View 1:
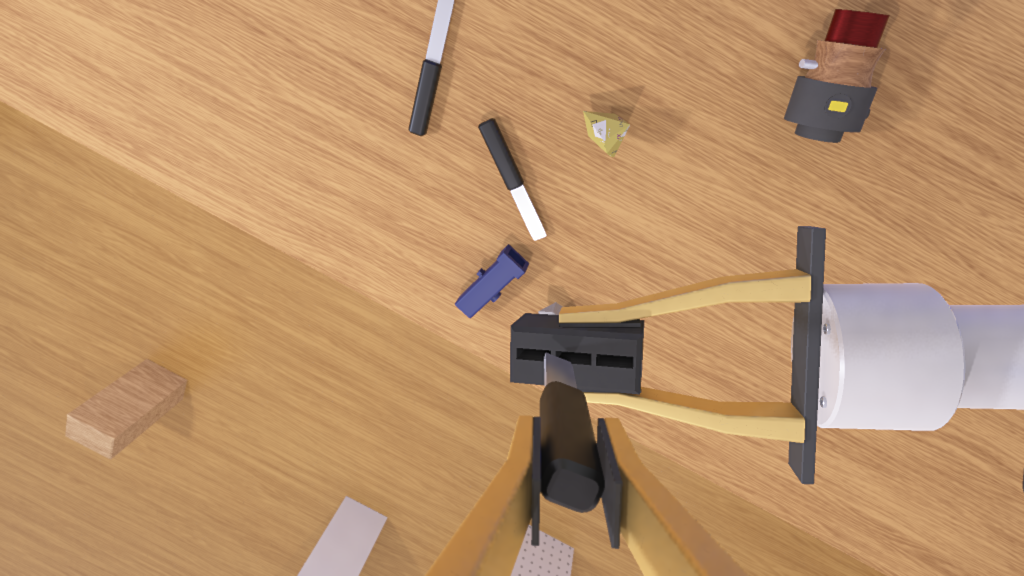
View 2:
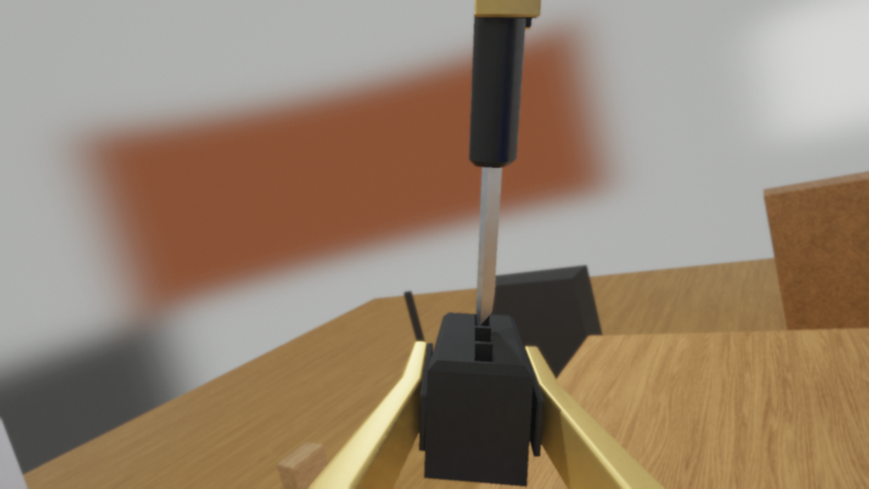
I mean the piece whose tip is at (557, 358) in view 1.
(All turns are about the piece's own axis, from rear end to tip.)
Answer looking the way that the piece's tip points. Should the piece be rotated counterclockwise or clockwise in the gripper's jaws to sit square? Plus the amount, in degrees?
counterclockwise, 20.8°
